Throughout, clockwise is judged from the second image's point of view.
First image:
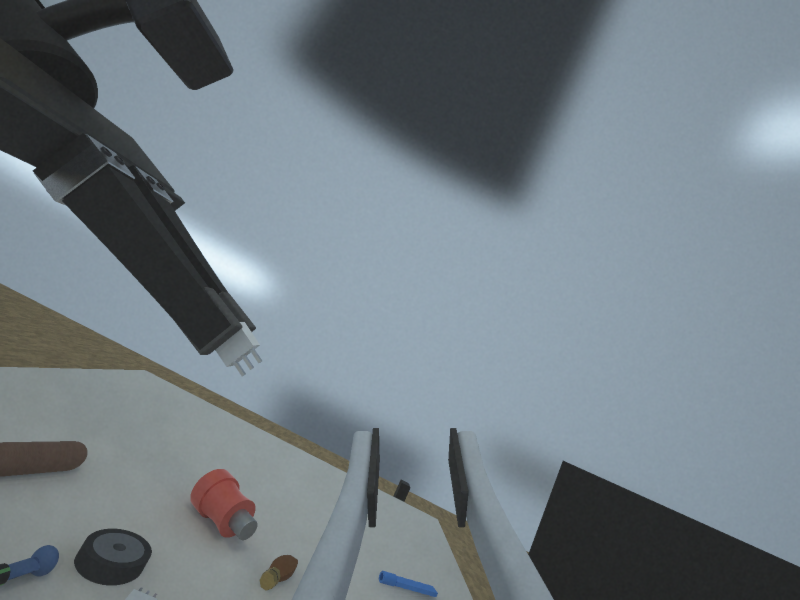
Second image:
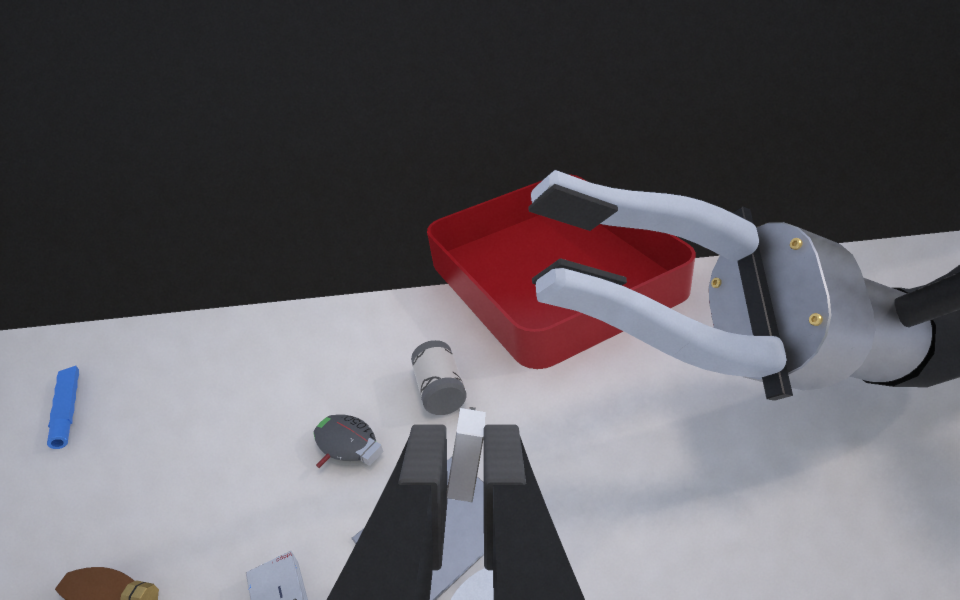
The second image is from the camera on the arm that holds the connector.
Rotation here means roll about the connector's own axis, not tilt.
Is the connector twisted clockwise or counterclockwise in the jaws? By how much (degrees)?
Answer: clockwise, 9 degrees

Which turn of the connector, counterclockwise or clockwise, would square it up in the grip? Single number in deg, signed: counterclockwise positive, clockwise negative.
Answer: 9
